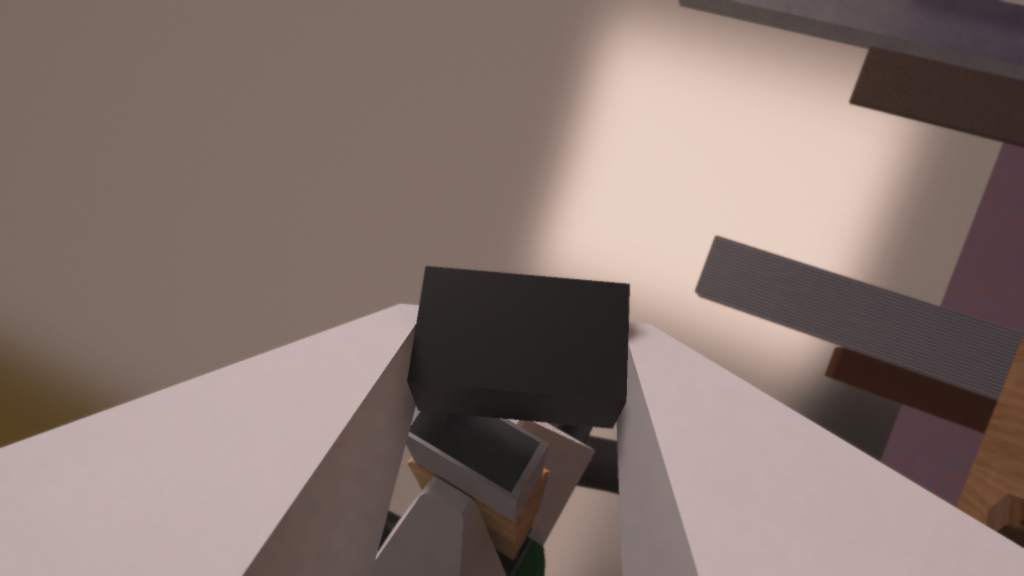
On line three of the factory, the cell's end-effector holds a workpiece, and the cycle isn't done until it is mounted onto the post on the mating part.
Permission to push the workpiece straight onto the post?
Not yet. Turn the workpiece 25° clockwise, as seen from its back end. Shift the workpiece 7.6 mm to the left and 7.6 mm toward the viewer. Then guide it straight on.
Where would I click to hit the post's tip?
(473, 436)
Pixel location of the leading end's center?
(520, 365)
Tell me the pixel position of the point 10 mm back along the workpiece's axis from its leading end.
(521, 341)
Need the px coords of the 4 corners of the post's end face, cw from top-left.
(434, 376), (549, 443), (516, 501), (398, 429)
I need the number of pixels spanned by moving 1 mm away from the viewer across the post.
6.1
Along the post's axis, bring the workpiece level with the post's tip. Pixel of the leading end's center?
(518, 389)
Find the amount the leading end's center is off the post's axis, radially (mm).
10.7
